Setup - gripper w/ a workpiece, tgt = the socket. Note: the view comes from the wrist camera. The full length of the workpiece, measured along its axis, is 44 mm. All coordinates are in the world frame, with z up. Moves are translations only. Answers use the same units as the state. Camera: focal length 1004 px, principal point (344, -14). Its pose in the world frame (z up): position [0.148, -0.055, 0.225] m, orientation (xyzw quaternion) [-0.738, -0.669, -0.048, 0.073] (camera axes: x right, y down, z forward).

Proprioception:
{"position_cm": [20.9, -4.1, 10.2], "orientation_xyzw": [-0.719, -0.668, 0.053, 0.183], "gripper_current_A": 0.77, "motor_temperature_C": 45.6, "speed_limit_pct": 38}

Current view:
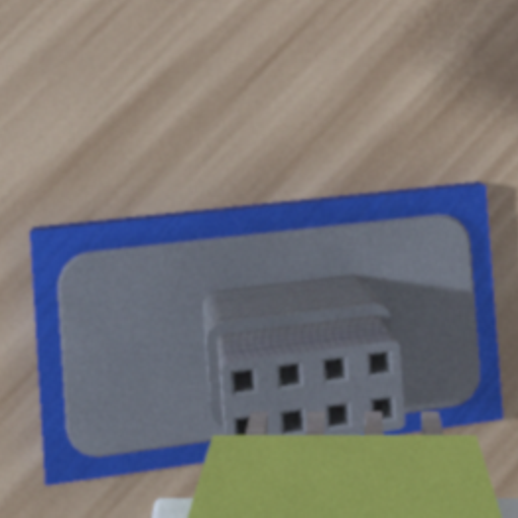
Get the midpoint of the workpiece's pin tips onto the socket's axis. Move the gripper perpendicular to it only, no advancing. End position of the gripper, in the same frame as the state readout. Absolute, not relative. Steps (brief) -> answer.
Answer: Now at [20.9, -4.1, 10.2]
Move by [0.5, 0.0, 0.0]
x: 20.9 + 0.5 = 21.4
y: -4.1 + 0.0 = -4.1
z: 10.2 + 0.0 = 10.2
=> [21.4, -4.1, 10.2]
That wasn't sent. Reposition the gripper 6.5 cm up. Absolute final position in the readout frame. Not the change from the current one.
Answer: [20.9, -4.1, 16.7]
